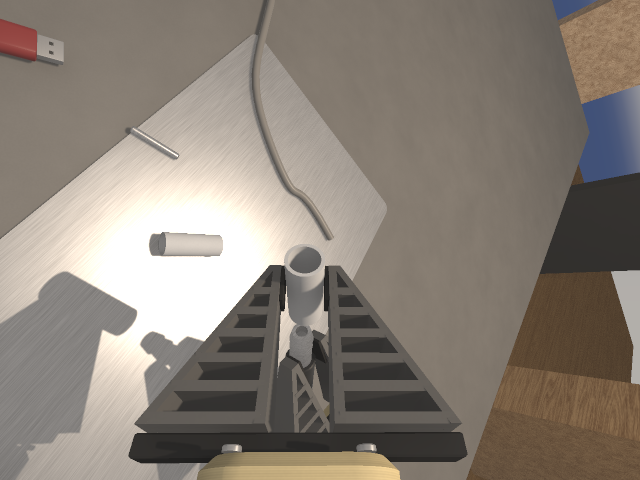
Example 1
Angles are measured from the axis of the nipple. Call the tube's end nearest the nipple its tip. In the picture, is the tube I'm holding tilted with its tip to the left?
No

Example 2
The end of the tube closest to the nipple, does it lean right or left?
It leans right.

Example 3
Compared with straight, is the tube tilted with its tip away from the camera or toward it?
It's tilted with its tip away from the camera.

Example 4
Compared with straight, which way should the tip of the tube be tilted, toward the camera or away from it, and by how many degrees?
Toward the camera, 6°

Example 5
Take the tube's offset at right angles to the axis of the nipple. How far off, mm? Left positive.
-1 mm

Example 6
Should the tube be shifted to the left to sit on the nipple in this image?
Yes

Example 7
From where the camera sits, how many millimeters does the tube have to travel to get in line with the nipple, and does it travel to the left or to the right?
1 mm, to the left
